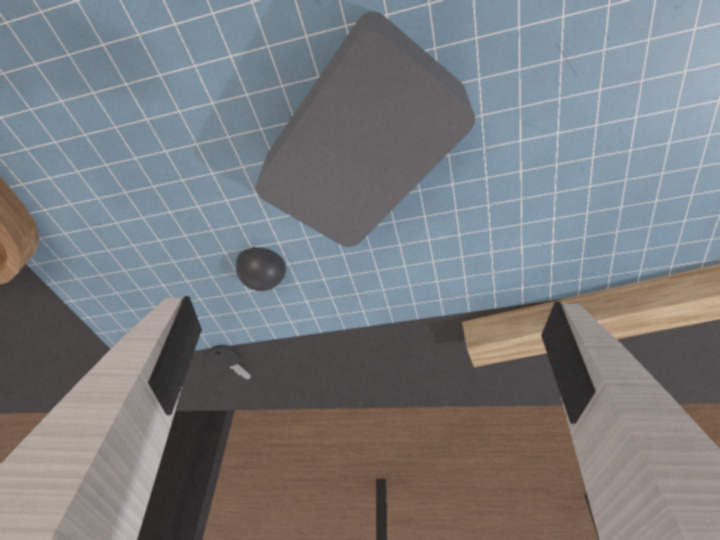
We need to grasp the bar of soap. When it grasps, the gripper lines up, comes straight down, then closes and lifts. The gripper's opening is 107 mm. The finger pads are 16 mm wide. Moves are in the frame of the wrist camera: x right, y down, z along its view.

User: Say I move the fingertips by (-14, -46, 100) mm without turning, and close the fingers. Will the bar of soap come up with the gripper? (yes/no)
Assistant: no
